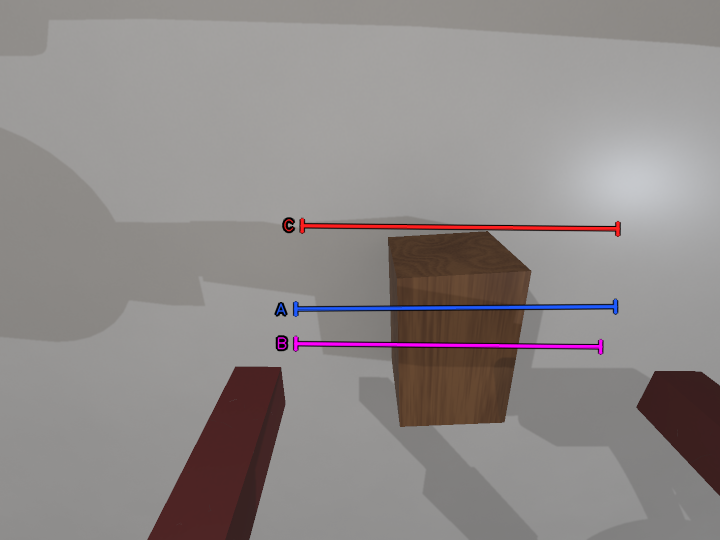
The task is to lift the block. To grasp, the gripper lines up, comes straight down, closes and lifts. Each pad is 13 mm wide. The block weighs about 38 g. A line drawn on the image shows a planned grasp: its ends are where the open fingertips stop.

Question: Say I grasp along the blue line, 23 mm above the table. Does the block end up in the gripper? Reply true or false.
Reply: true
